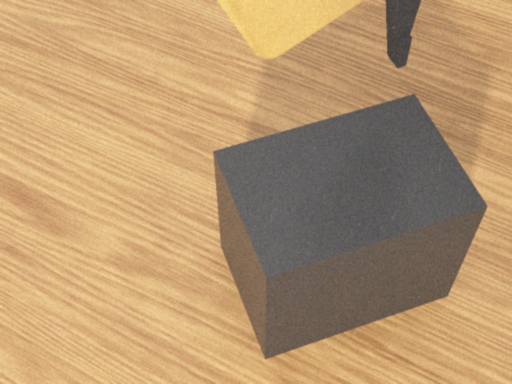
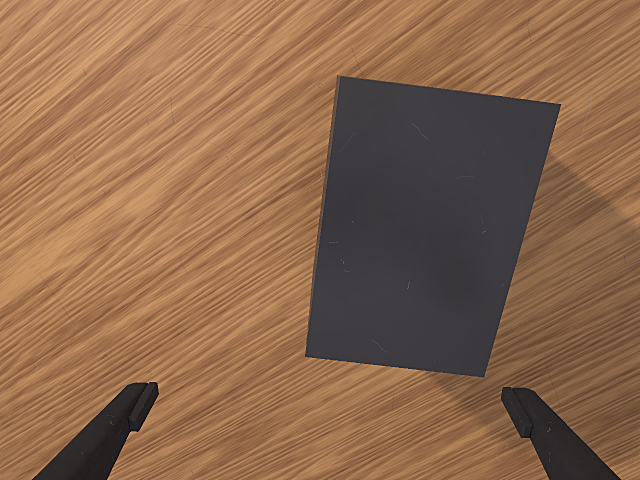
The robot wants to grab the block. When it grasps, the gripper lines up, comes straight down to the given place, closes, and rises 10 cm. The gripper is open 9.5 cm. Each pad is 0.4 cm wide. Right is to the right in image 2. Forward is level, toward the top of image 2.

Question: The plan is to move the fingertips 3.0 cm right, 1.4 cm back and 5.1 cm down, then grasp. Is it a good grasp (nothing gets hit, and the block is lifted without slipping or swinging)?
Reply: No.

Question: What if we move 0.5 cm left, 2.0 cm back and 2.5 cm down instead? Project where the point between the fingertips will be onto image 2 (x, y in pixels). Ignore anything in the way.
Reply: (314, 391)

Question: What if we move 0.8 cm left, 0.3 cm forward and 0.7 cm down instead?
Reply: (302, 365)

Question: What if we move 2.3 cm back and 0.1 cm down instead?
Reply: (328, 452)

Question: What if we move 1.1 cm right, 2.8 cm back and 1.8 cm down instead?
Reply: (362, 427)

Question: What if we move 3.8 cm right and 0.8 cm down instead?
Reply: (458, 374)

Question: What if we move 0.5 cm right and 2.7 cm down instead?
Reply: (343, 338)

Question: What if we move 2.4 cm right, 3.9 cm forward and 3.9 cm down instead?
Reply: (403, 215)
